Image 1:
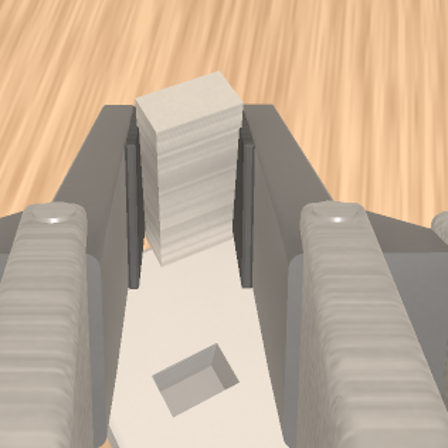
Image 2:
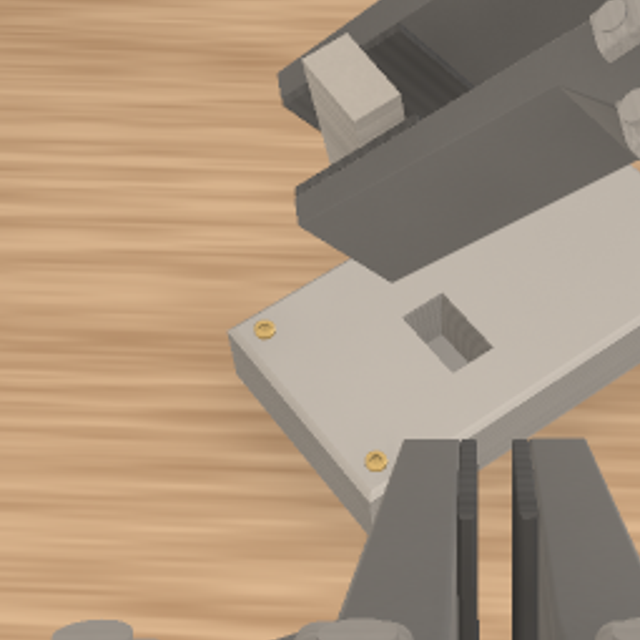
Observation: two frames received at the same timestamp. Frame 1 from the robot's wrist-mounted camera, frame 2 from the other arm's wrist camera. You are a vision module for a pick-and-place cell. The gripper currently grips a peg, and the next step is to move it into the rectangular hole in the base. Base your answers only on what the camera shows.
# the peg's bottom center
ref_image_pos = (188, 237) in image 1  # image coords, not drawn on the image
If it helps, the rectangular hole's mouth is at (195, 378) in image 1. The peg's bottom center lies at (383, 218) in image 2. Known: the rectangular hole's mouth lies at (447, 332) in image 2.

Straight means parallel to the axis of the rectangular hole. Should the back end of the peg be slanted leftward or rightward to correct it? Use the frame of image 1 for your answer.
It should be slanted rightward.

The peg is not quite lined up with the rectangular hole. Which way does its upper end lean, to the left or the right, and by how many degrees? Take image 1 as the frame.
To the left, 4.3°

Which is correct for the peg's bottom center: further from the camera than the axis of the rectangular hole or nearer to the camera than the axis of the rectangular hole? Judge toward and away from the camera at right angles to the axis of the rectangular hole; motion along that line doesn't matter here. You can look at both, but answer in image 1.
further

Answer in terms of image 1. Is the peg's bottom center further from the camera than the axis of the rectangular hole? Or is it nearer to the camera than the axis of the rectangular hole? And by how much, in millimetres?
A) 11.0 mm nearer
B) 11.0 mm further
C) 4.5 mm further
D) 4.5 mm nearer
B

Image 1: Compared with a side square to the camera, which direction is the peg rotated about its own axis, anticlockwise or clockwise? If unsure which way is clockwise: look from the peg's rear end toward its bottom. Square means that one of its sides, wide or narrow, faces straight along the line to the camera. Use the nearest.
anticlockwise

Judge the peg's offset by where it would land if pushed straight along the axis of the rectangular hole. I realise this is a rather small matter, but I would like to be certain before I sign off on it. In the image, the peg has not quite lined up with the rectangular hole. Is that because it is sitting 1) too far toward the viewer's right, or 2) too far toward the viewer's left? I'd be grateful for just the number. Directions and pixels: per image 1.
2

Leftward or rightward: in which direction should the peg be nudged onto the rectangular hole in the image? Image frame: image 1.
Rightward

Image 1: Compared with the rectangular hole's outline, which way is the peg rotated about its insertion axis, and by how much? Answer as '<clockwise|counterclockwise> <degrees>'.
clockwise 3.4

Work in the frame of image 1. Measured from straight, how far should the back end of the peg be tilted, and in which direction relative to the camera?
5.7°, toward the camera

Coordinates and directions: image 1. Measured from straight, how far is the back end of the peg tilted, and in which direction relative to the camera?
5.7°, away from the camera

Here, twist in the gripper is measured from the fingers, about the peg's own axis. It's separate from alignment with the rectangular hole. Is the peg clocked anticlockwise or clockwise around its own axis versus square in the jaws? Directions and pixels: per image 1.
anticlockwise

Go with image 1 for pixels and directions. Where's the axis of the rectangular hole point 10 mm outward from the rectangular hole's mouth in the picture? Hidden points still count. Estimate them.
(198, 362)

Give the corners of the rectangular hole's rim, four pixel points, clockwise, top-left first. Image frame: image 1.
(151, 375), (216, 342), (239, 382), (173, 417)

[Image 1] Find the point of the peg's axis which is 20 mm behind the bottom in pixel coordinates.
(188, 167)

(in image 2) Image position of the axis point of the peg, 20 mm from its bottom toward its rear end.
(366, 143)

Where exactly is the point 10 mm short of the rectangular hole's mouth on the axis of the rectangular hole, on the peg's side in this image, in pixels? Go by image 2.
(447, 302)

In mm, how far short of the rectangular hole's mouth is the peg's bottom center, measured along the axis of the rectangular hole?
41.7 mm

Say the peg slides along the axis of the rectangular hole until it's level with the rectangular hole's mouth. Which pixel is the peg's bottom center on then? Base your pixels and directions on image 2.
(390, 356)

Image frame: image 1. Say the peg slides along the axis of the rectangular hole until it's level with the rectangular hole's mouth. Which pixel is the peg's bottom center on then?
(177, 326)

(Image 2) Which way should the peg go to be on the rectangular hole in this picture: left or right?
right

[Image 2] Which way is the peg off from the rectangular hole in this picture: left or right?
left
